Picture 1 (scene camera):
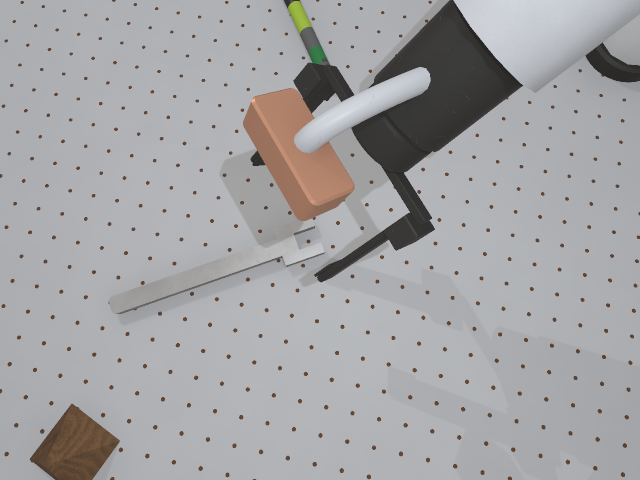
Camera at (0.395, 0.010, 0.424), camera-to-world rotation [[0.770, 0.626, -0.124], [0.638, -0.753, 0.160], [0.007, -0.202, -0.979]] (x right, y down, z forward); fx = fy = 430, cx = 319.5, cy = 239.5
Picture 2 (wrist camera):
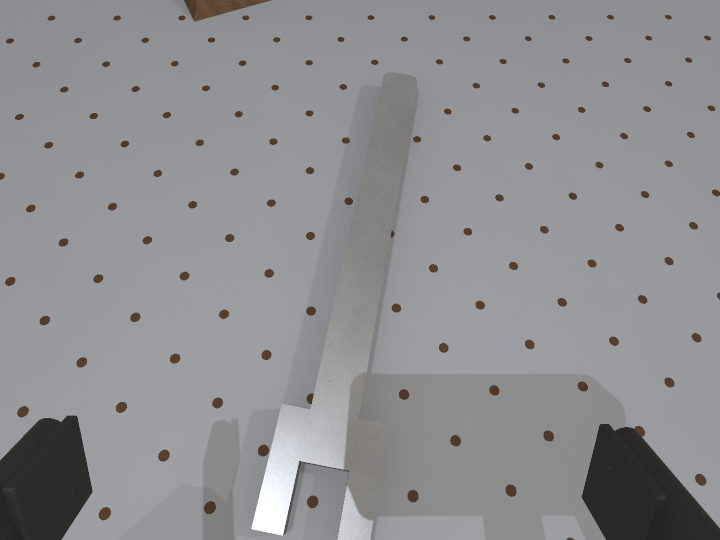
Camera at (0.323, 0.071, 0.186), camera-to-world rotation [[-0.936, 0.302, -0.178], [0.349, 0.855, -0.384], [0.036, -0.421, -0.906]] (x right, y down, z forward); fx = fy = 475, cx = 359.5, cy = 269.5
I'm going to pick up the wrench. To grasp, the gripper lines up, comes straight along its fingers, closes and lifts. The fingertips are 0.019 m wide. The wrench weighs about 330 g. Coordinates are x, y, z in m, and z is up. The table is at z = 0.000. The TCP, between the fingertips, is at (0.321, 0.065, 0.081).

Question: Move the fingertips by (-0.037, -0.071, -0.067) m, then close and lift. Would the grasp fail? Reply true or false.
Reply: false
